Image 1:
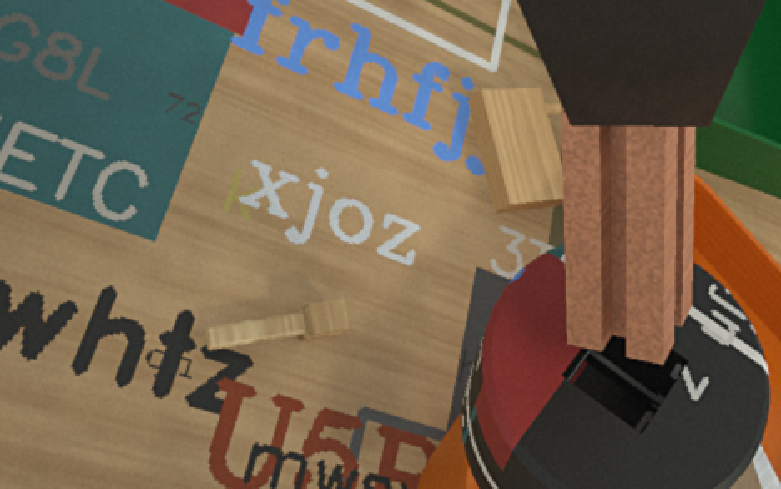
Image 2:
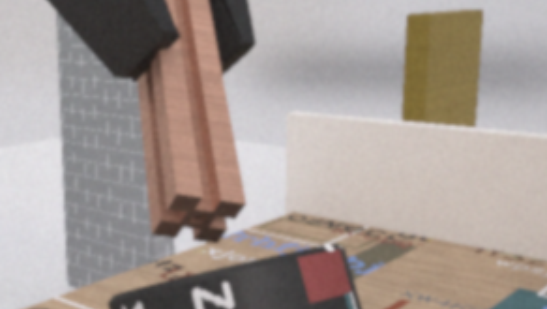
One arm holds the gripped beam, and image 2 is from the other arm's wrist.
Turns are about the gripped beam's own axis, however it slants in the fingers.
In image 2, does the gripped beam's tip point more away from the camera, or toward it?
Toward

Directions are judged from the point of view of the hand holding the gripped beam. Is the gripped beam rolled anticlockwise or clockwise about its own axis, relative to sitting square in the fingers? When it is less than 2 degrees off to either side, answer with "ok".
Clockwise

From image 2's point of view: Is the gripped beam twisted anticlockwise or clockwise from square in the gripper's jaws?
Anticlockwise

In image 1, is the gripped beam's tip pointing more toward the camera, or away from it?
Away
